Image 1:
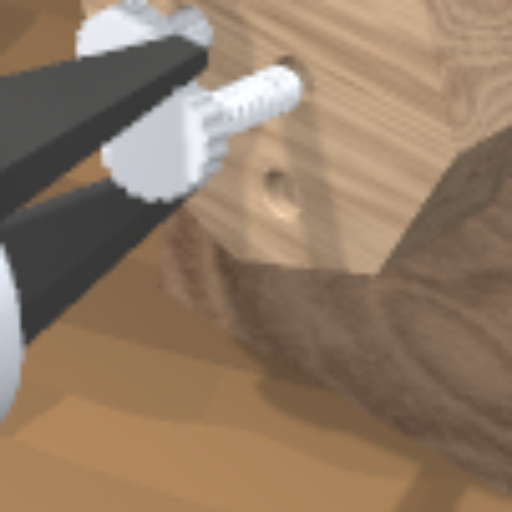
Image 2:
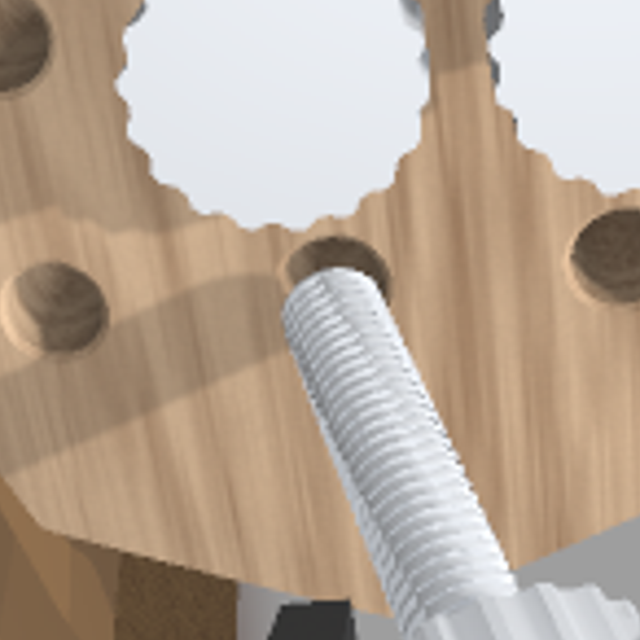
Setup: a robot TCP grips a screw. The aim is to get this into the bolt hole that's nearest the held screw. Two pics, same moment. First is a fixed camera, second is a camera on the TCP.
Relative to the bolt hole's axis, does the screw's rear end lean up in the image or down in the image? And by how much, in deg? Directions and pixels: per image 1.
up, 2.7°
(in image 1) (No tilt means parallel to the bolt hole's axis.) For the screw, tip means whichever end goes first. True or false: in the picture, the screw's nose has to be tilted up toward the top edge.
True
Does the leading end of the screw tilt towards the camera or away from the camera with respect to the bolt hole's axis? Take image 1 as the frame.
away
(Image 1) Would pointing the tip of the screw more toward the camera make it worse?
No
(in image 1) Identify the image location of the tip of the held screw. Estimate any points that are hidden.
[281, 89]
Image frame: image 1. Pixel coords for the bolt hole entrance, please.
[293, 81]
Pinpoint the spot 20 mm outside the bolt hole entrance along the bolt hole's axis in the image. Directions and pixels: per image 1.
[229, 115]
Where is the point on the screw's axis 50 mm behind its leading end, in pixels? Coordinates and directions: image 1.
[168, 134]
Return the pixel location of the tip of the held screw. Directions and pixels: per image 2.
[330, 307]
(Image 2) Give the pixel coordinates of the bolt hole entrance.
[333, 288]
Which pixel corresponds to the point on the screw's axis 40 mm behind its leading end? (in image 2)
[462, 617]
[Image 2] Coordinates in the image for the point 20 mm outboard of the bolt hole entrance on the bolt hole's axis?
[322, 391]
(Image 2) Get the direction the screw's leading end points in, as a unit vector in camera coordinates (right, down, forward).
[-0.26, -0.55, 0.80]
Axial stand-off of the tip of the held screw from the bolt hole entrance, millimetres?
4 mm
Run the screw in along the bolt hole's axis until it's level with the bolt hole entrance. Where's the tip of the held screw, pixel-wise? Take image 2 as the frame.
[332, 289]
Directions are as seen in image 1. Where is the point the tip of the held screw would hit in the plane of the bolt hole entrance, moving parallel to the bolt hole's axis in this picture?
[294, 82]
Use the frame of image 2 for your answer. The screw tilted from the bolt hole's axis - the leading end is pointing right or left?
left
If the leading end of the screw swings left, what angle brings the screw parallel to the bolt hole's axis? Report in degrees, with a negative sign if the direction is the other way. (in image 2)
-18.1
